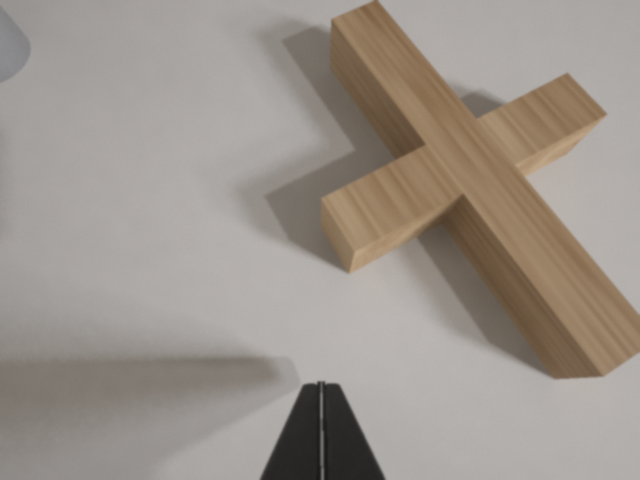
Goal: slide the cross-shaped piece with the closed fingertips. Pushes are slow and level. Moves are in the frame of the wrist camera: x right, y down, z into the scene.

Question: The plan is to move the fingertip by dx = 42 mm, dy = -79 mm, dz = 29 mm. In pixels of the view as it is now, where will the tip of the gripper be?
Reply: (450, 114)

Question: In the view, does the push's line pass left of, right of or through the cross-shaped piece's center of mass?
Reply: Left of it

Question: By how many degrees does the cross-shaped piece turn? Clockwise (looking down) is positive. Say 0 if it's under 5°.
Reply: 27
